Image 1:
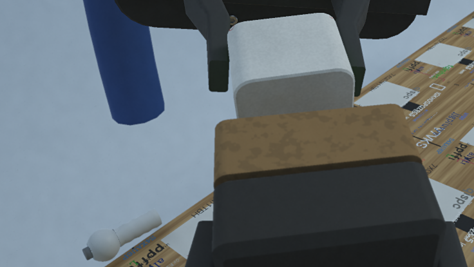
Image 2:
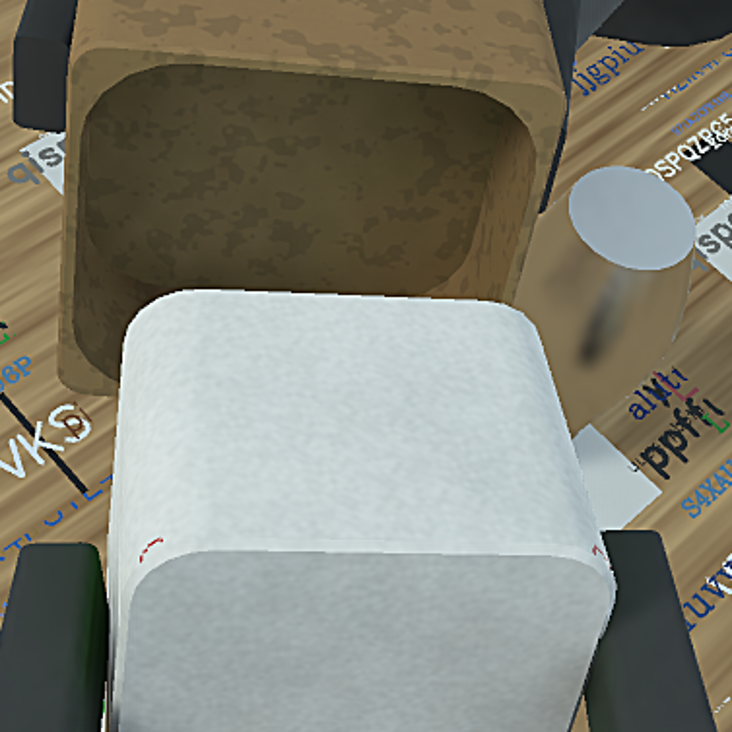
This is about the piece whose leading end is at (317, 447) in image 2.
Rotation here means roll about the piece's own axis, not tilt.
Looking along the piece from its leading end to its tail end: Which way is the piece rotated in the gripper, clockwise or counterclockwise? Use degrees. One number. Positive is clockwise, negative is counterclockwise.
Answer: -9

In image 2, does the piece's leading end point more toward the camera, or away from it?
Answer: away
